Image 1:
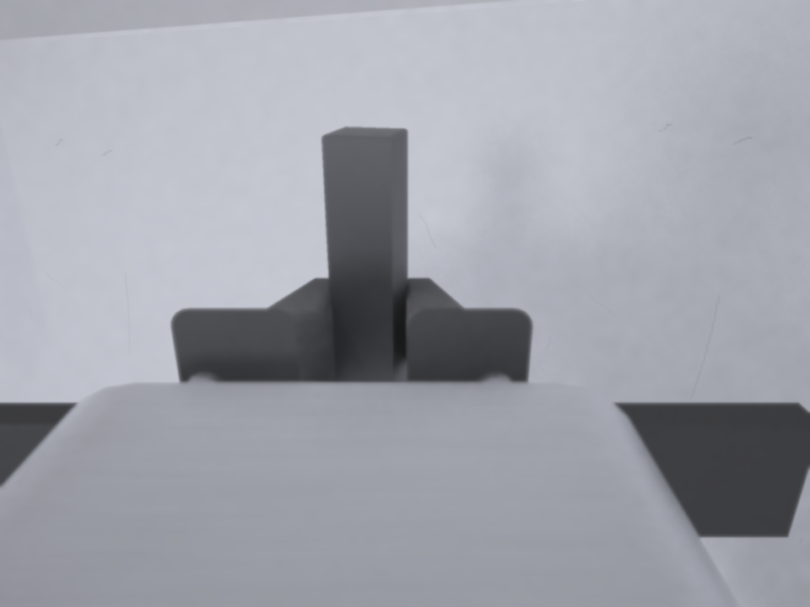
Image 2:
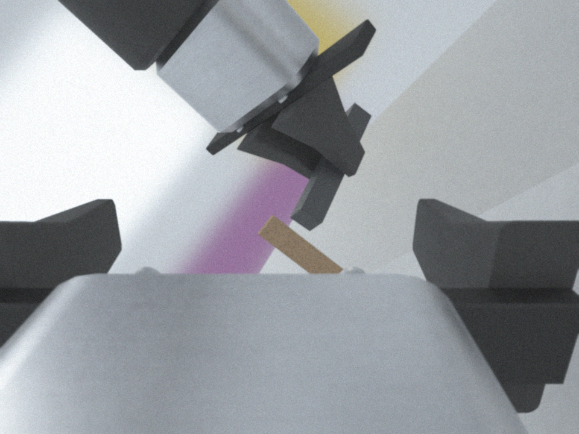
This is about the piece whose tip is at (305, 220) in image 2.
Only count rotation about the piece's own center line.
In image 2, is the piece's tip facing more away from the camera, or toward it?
toward
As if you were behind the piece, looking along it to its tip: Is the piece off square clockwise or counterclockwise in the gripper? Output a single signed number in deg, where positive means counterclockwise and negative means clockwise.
-13
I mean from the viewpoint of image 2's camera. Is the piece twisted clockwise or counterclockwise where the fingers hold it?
counterclockwise
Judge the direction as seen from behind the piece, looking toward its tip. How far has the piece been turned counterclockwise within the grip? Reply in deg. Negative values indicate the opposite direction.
-13
